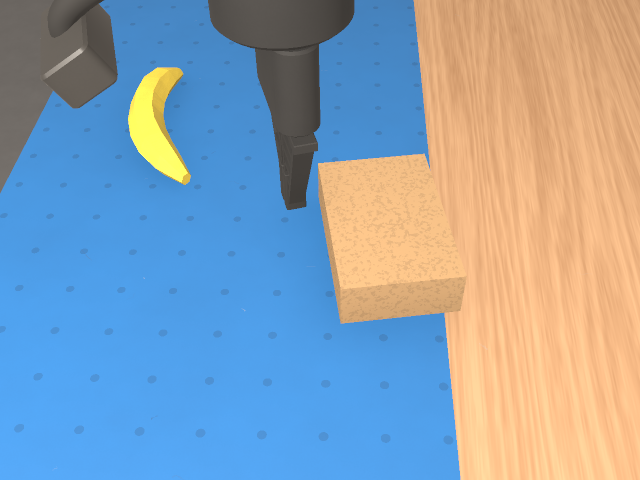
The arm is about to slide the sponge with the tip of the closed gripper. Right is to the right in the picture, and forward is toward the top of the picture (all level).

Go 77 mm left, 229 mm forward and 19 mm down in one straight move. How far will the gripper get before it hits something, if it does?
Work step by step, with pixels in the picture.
Path of the gripper's tip: (293, 199) to (213, 39)
Height above the table: 24 mm to 5 mm
Nothing is in the way.
Answer: All the way
